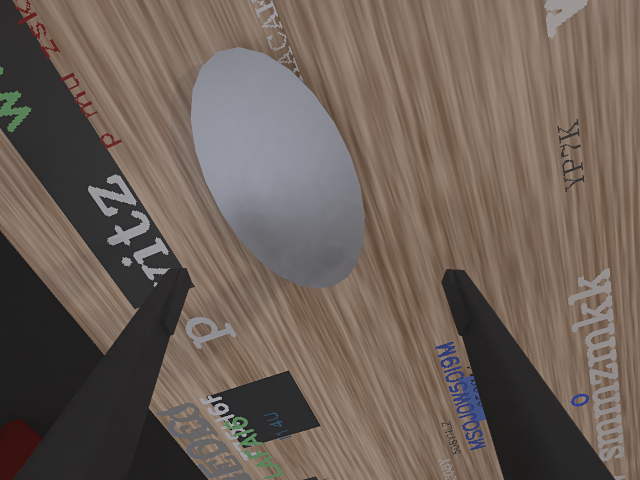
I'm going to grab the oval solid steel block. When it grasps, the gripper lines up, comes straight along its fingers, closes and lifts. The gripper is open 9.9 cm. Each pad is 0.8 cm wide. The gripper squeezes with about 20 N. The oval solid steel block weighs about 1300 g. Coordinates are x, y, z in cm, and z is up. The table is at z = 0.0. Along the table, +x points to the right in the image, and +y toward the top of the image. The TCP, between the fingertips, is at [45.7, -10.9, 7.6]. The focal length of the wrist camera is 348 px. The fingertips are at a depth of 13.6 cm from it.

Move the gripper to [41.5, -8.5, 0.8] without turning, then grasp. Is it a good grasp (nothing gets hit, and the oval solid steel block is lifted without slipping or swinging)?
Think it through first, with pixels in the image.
Open fingertips: [147, 173] and [331, 174]
Their height above the table: 0.8 cm
Way in: a finger hits the oval solid steel block at [335, 198].
Answer: No
